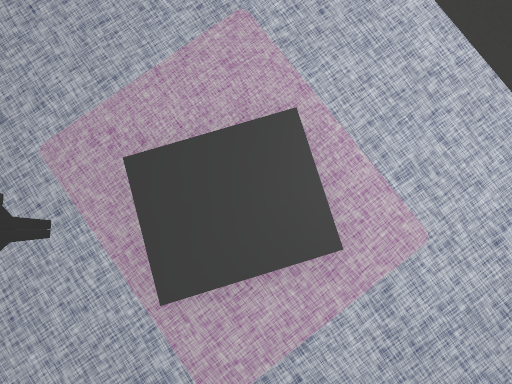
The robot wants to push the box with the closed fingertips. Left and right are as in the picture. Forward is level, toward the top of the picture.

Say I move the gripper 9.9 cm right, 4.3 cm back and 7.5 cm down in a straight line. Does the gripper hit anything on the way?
Yes
